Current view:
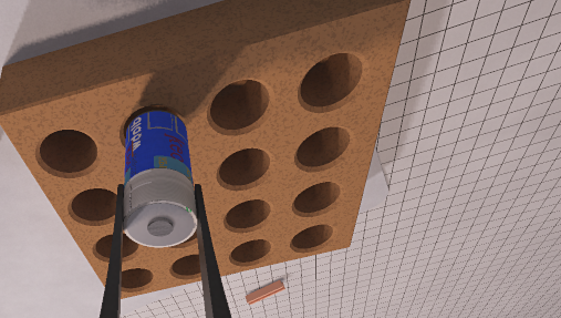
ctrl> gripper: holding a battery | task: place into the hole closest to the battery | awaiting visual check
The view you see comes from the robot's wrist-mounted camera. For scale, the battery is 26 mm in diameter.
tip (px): [156, 134]
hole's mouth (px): [153, 132]
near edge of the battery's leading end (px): [151, 109]
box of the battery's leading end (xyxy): [126, 109, 186, 157]
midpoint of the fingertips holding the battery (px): [158, 190]
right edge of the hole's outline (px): [181, 125]
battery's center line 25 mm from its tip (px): [158, 175]
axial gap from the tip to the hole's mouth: 9.6 mm
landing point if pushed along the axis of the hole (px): [153, 121]
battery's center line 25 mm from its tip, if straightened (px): [165, 176]
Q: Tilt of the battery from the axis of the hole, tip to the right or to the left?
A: right
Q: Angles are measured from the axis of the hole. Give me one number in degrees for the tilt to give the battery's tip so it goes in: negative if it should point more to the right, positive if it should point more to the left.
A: +6°
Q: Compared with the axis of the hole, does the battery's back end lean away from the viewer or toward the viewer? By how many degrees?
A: 2 deg toward
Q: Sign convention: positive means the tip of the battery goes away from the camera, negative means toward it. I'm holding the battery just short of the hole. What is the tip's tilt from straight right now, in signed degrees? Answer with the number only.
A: 2
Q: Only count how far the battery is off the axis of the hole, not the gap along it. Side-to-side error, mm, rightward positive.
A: 1.2 mm
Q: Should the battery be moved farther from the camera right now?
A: Yes
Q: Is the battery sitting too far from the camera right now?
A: No
